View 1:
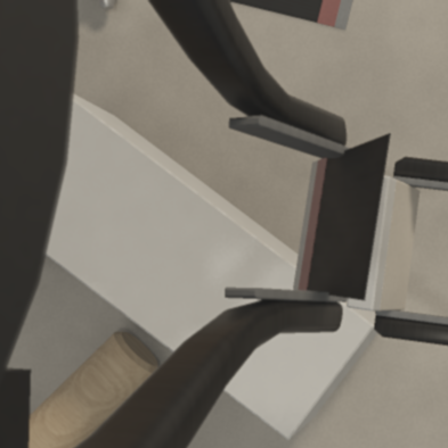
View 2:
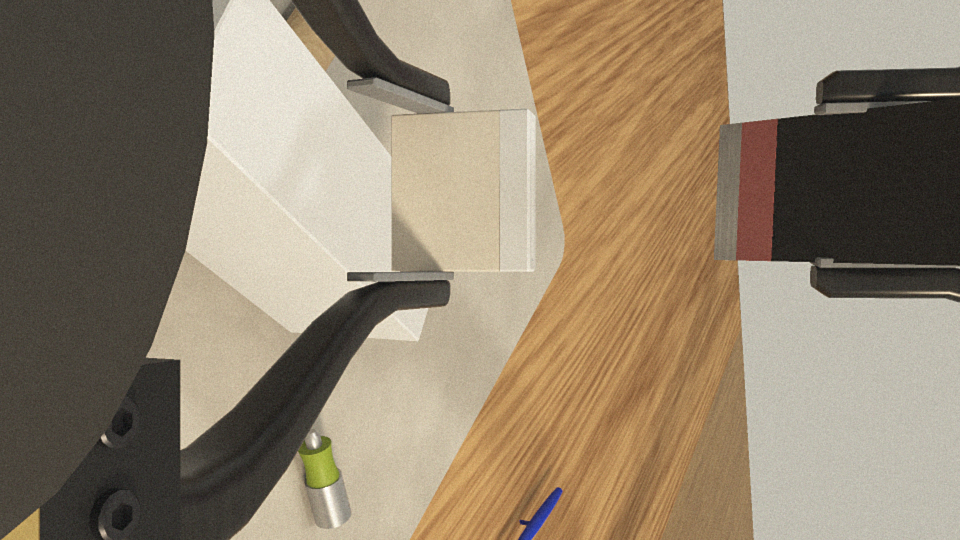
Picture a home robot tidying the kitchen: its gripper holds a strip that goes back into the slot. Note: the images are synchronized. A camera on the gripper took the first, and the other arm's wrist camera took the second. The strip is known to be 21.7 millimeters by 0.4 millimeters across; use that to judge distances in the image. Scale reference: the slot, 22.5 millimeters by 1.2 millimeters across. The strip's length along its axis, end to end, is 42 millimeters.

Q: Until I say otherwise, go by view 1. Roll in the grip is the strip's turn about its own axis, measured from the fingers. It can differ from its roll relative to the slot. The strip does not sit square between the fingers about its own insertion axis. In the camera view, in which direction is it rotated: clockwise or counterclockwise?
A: Clockwise
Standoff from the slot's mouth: 29.8 mm
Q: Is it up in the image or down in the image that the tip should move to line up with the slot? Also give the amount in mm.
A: Down, 0.5 mm
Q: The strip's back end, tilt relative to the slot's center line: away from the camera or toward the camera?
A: Toward
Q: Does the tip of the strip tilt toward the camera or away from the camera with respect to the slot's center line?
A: Away
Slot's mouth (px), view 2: x=532, y=191
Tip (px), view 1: x=303, y=226
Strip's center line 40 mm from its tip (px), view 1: x=373, y=217
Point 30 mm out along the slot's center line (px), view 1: x=313, y=231
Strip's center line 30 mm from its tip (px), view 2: x=911, y=183
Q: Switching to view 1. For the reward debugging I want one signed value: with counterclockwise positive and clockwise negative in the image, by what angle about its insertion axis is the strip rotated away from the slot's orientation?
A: -2°
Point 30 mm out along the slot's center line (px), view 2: x=719, y=187
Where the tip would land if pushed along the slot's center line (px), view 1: x=359, y=237
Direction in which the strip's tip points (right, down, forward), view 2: [-0.66, -0.03, 0.75]
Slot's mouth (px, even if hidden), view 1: x=367, y=242
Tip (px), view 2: x=717, y=192
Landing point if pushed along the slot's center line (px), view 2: x=534, y=196
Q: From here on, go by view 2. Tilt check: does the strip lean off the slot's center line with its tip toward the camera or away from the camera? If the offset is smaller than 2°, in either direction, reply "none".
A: Away
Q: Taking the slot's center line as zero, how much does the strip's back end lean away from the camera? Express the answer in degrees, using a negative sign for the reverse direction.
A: -35
